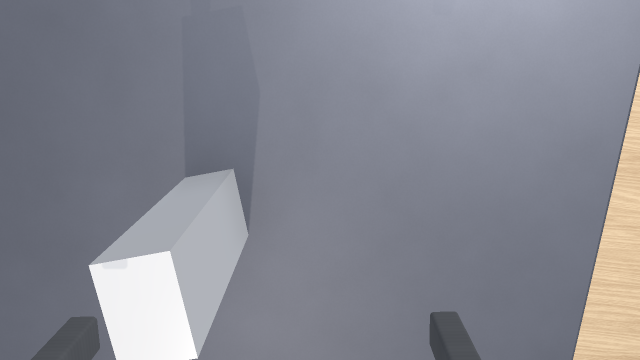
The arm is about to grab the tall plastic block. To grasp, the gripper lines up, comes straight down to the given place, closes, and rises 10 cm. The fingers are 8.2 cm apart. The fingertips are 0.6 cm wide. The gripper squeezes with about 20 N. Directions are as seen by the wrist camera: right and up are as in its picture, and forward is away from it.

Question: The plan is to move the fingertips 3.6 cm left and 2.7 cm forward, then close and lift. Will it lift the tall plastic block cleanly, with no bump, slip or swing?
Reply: Yes

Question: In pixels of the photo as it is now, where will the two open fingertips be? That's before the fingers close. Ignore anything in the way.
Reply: (13, 307) and (291, 303)
